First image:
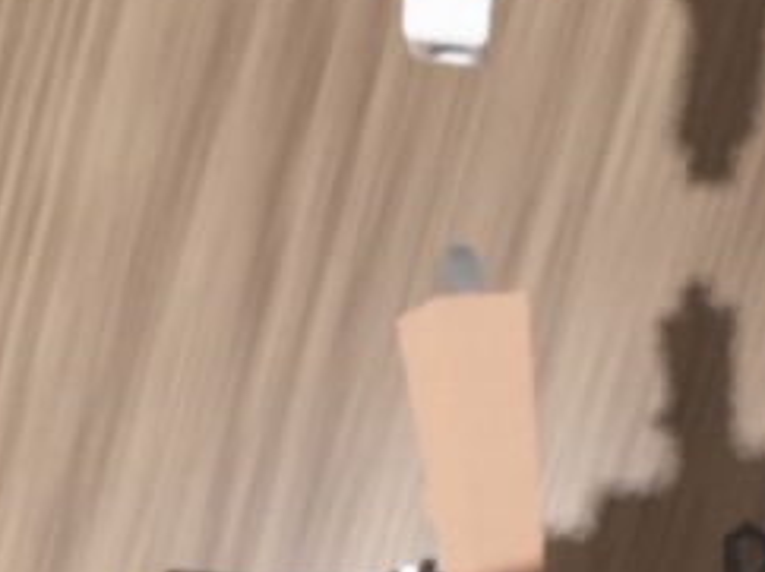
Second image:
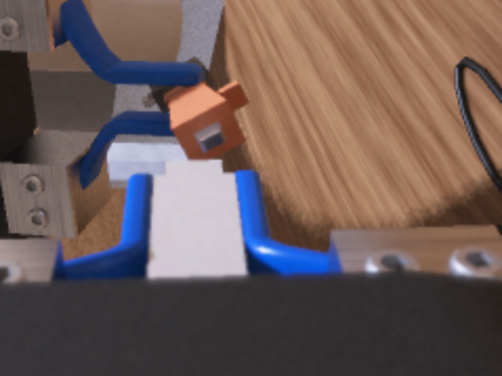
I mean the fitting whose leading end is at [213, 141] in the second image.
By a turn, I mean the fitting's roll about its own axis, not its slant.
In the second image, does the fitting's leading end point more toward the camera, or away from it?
toward
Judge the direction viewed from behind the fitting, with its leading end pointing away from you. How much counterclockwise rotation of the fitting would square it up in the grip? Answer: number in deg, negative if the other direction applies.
24
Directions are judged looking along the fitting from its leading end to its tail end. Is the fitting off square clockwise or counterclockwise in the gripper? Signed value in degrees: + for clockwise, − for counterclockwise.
-24
